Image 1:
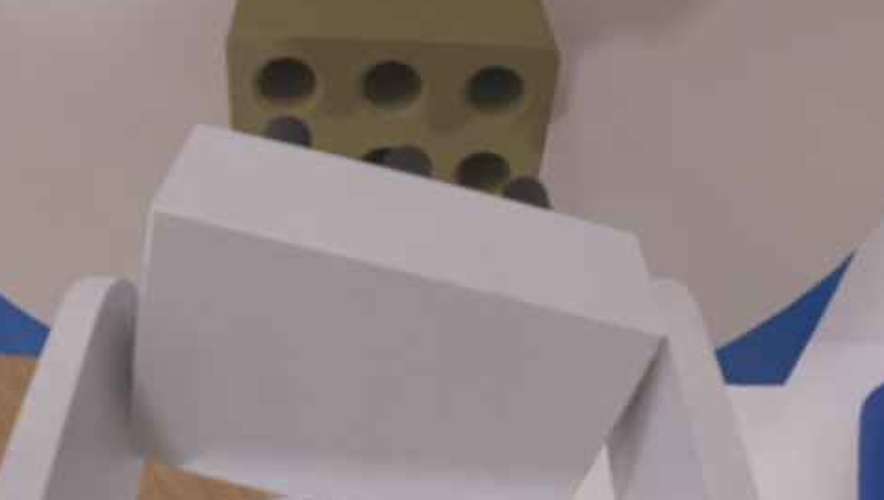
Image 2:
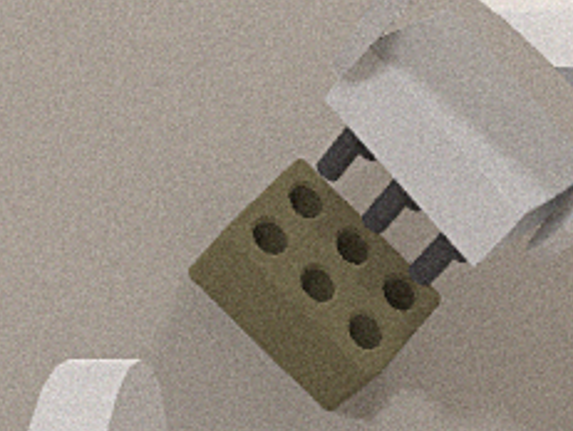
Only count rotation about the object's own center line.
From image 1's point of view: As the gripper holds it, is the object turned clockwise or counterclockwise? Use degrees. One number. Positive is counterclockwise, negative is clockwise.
-14
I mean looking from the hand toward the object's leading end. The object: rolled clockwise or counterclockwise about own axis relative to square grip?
clockwise
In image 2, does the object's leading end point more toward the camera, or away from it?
away
